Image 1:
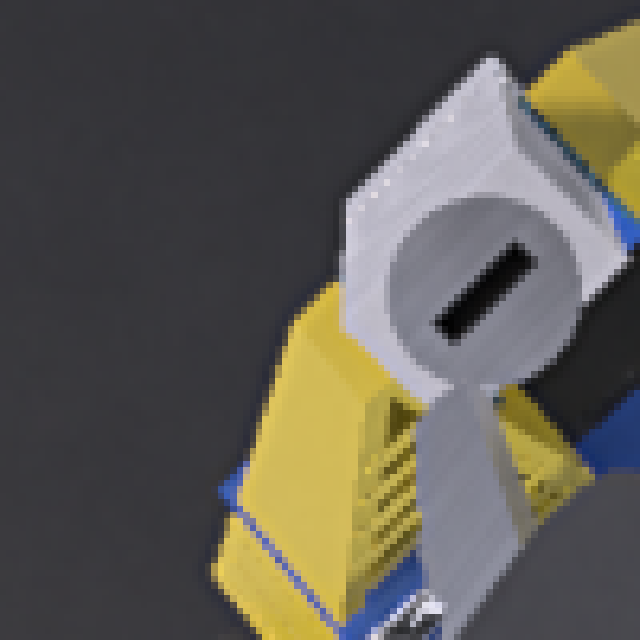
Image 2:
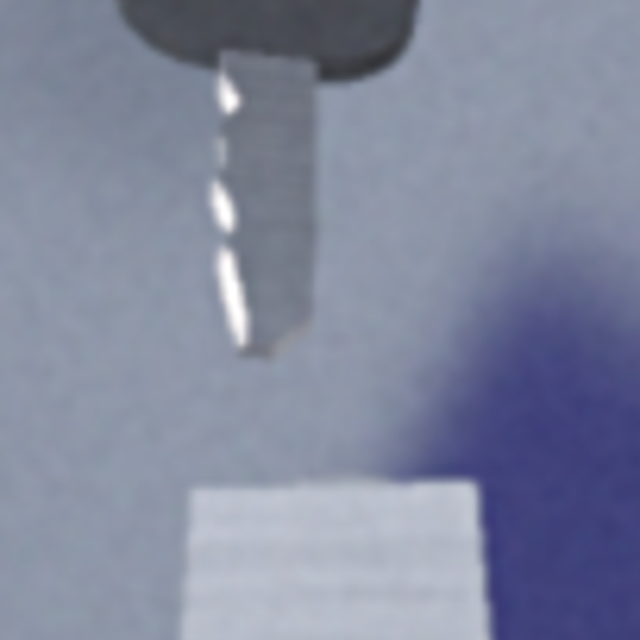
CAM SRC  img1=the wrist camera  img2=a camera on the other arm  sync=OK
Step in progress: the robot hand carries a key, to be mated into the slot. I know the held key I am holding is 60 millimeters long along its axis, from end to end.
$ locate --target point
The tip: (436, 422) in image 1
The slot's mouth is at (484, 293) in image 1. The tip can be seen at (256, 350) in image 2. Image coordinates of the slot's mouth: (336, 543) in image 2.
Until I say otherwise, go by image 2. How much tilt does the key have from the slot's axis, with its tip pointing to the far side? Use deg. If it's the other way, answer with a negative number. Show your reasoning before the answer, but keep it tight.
Tip at (256, 350)
30 mm back along its center line: (265, 78)
If it were straight, that would be at (265, 108)
The difference has a component of 31.1 px to the near side
At about 9.41 px/mm, that's 31.1 / 9.41 = 3.3 mm
Its tail end leans asin(3.3 / 30) = 6° that way, so its tip points to the far side
Answer: 6
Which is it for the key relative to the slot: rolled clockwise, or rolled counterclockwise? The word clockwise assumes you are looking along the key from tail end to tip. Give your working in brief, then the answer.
Across its tip, its midline runs from (239, 348) to (273, 351)
Matched to the slot, that would run from (239, 350) to (273, 349)
So it's rolled about 11° counterclockwise
Answer: Counterclockwise
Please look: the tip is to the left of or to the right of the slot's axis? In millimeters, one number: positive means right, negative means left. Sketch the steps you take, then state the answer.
Tip at (256, 350), slot at (336, 543)
Gap along the axis ≈ 18.4 mm
Pushed straight in, it lands at (249, 543)
Its miss has a component of 87.2 px left
Scale that way ≈ 14.8 px/mm
Offset = 87.2 / 14.8 = 5.9 mm
Answer: -5.9
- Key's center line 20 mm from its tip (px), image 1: (471, 541)
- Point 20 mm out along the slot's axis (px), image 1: (497, 366)
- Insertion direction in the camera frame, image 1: [0.02, -0.42, 0.91]
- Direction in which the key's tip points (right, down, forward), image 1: [-0.07, -0.49, 0.87]
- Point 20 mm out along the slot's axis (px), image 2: (334, 335)
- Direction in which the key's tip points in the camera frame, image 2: [0.03, 0.81, -0.59]
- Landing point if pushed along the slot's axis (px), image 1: (430, 350)
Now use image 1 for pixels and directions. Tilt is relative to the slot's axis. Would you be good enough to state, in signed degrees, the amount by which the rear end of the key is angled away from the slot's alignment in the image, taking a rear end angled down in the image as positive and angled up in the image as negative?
+4°
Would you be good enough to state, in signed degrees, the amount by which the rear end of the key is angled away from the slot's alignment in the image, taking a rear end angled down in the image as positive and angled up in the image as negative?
+4°
